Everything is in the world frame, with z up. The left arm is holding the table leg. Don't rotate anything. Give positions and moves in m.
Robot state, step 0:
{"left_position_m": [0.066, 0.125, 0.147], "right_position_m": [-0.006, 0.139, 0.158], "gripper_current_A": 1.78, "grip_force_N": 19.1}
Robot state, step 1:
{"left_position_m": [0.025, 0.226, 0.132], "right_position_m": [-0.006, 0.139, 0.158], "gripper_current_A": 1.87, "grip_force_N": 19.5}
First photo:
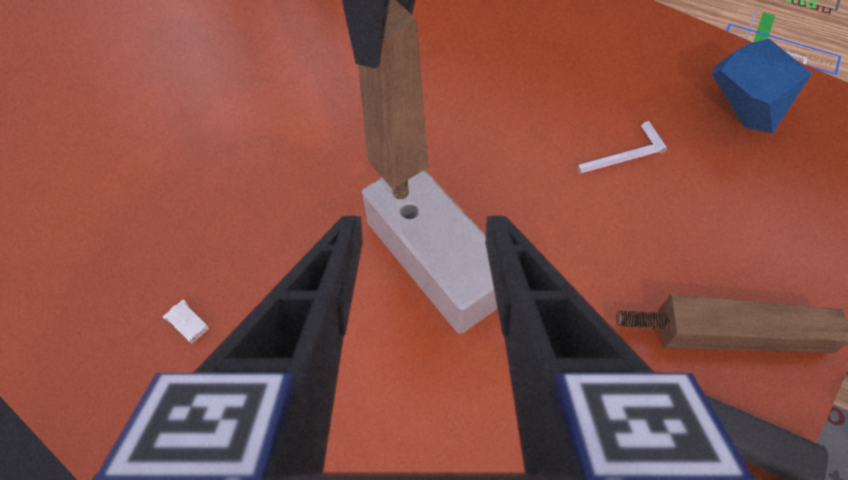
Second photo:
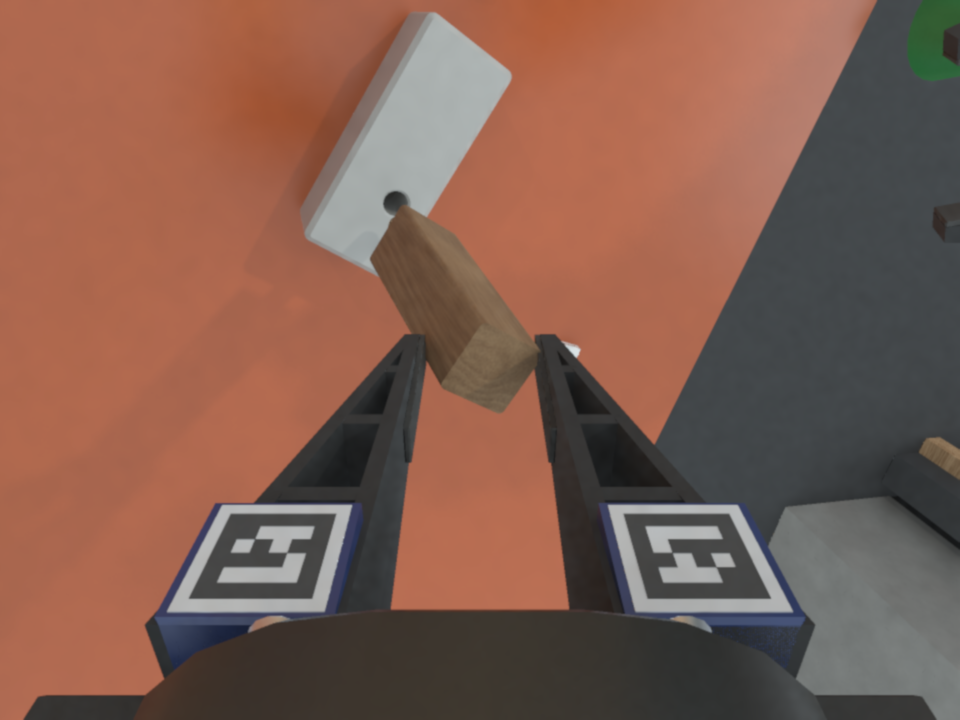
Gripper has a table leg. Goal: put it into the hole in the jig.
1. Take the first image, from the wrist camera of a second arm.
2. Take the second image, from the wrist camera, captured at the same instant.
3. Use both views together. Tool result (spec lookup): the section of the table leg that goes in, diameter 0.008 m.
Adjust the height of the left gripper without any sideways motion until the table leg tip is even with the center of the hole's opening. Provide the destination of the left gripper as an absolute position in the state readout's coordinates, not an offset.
[0.025, 0.226, 0.121]
